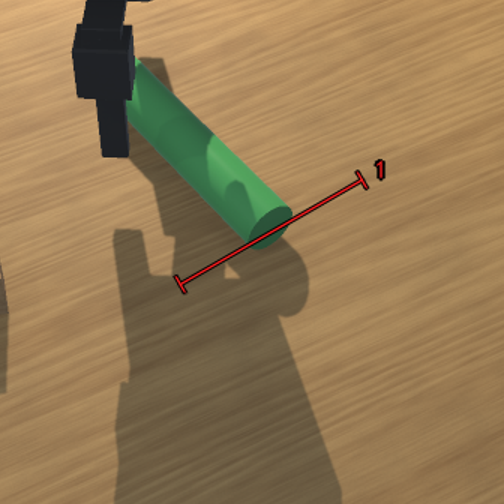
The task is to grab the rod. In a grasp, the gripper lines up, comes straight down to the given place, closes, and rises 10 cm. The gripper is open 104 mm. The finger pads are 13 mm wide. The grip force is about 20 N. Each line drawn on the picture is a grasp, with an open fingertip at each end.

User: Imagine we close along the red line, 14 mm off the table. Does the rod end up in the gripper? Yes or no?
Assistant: Yes
